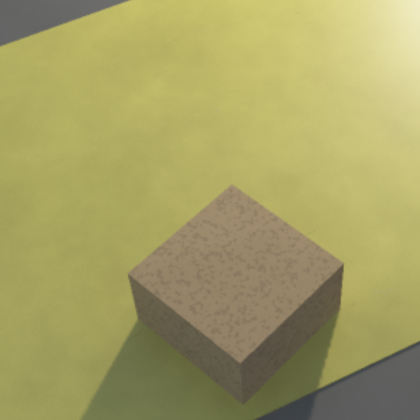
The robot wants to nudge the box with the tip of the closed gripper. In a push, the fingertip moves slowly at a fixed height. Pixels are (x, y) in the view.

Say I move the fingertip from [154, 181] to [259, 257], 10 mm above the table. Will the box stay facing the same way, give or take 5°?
No
